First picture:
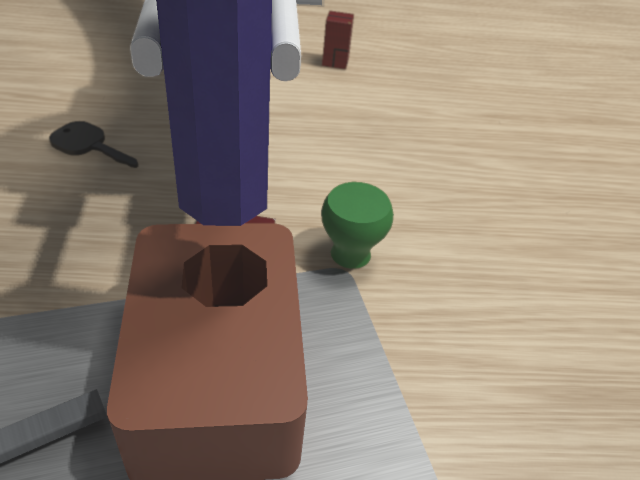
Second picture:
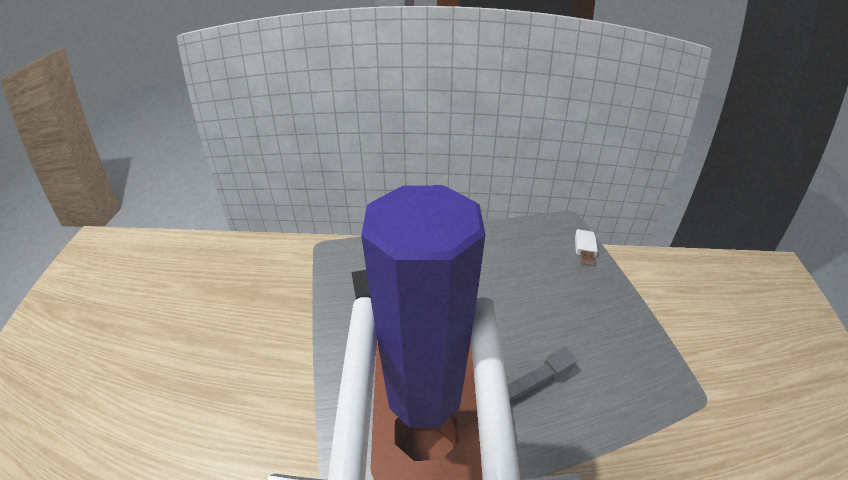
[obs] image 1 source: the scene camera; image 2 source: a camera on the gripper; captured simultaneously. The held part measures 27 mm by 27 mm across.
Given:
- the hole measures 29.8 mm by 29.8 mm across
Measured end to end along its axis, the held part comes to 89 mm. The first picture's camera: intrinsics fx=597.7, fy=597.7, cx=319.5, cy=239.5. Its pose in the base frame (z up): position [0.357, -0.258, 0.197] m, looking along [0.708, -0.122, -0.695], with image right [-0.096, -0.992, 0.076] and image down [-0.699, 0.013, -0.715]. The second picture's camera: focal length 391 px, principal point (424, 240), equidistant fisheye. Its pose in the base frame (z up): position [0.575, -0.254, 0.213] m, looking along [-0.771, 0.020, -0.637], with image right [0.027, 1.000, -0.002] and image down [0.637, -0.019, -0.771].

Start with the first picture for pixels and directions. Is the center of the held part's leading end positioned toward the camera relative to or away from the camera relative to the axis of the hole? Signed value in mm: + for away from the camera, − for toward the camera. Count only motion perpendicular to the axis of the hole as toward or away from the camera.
0

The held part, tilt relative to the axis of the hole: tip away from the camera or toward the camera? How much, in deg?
1° toward
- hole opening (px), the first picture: (225, 274)
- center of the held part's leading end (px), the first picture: (224, 199)
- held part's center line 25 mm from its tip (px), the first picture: (221, 132)
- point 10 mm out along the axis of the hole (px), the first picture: (224, 254)
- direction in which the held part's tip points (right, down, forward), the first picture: [-0.08, 0.73, 0.68]
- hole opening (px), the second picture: (426, 431)
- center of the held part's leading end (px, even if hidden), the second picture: (424, 397)
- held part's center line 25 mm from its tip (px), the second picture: (424, 366)
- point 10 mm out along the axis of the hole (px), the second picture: (426, 423)
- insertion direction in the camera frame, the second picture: [0.00, 0.77, 0.64]
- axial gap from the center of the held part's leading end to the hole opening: 35 mm
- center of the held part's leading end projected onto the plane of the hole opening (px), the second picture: (424, 431)
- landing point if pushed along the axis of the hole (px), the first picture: (227, 274)
